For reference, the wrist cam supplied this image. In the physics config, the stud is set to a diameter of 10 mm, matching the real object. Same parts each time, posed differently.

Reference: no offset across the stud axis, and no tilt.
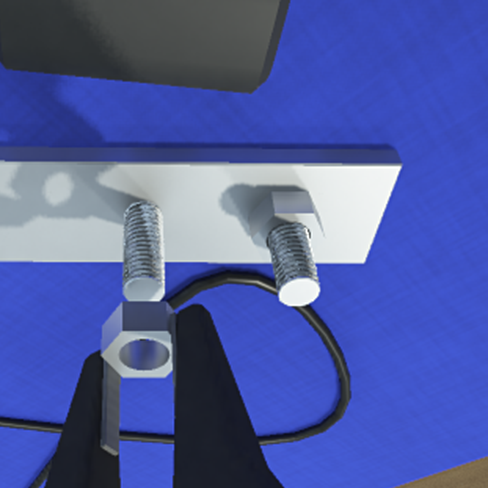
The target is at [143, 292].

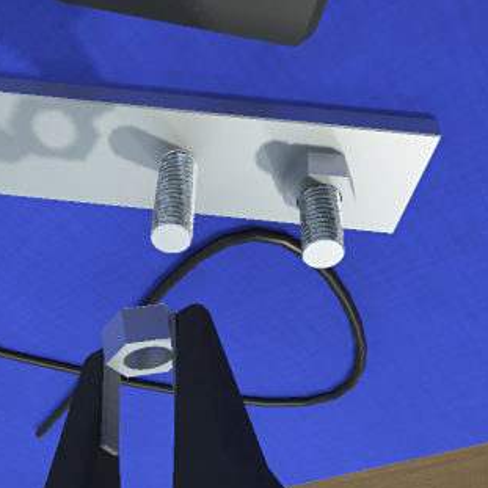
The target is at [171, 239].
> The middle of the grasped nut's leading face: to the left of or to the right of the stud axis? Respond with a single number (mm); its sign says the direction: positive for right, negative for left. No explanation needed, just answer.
-4.4
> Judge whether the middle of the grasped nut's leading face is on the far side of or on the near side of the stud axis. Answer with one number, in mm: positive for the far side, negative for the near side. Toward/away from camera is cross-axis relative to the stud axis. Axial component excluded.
3.4
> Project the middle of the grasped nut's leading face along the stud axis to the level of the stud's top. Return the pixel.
[151, 247]

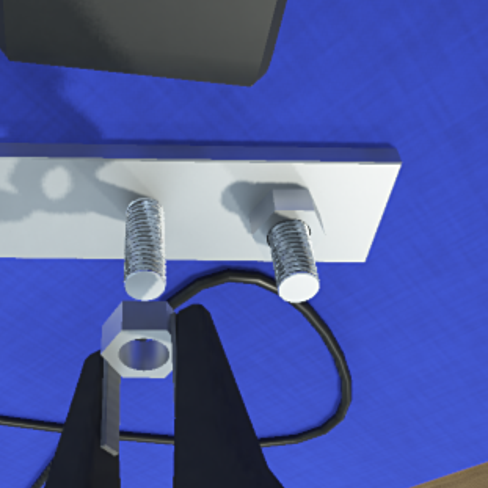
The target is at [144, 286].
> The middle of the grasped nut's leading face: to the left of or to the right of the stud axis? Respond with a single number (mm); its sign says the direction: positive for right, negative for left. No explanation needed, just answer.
0.0
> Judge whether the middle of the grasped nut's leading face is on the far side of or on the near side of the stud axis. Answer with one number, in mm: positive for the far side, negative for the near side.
0.0
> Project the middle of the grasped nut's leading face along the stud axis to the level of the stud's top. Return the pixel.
[144, 286]

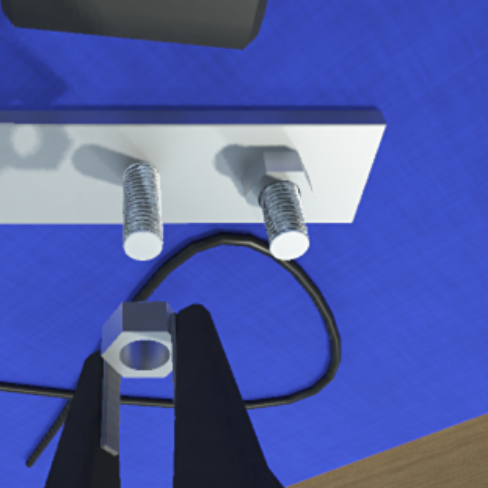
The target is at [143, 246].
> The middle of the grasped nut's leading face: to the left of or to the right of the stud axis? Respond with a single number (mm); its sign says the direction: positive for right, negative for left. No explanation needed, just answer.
-0.2
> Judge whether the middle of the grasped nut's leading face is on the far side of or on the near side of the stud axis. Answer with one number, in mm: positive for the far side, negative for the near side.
-0.3
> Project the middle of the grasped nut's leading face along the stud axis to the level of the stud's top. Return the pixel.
[142, 245]

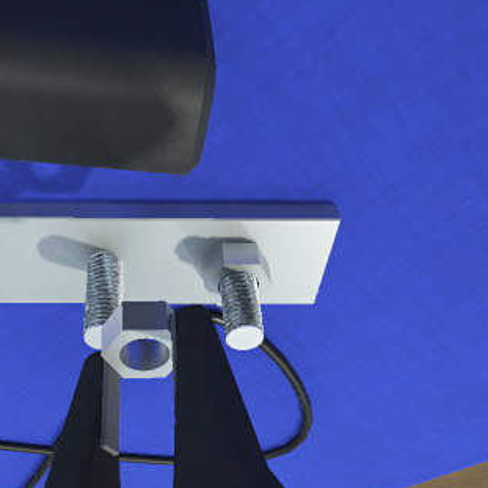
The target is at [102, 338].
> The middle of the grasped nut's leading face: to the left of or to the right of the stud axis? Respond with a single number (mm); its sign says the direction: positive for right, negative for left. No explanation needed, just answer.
9.5
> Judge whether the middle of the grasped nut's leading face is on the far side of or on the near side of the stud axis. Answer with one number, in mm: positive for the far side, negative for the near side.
-17.5
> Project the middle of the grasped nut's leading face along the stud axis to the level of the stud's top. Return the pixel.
[143, 290]

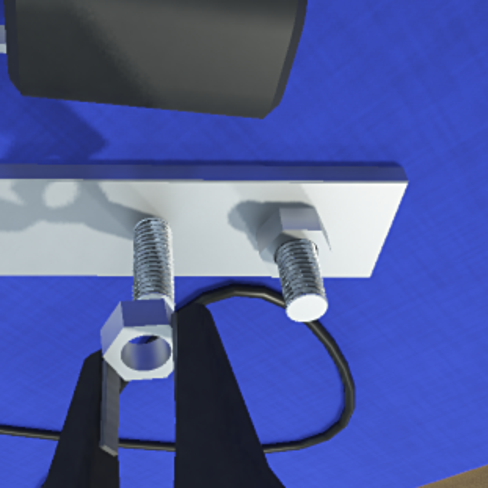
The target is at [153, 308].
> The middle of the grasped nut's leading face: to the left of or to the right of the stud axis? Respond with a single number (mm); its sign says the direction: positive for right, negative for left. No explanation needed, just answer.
-2.8
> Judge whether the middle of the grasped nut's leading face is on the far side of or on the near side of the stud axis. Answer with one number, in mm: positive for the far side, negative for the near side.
-3.4
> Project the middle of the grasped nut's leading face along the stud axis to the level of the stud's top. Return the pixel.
[141, 298]

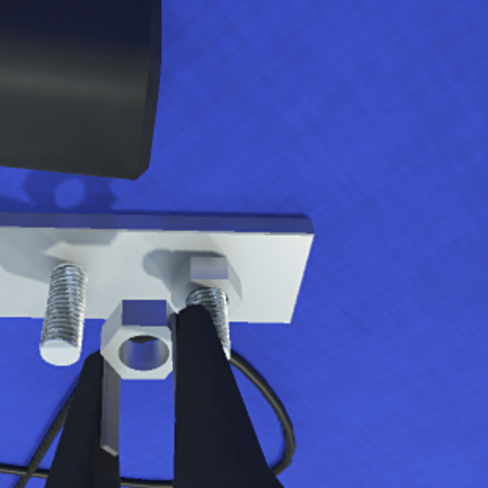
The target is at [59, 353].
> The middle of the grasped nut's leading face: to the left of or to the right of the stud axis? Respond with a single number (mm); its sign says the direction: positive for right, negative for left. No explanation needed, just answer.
18.7
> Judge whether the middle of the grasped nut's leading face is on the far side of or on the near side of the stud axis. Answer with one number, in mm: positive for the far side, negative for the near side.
-14.5
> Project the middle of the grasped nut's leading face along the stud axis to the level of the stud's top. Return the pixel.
[143, 319]

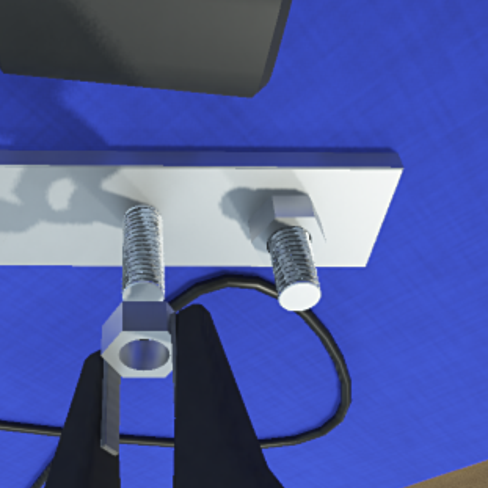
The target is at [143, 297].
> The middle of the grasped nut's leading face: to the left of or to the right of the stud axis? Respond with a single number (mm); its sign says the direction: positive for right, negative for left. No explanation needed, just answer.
0.1
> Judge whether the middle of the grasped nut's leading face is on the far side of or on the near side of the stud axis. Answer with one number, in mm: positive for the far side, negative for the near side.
0.2
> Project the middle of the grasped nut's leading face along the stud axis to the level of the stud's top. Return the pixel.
[143, 297]
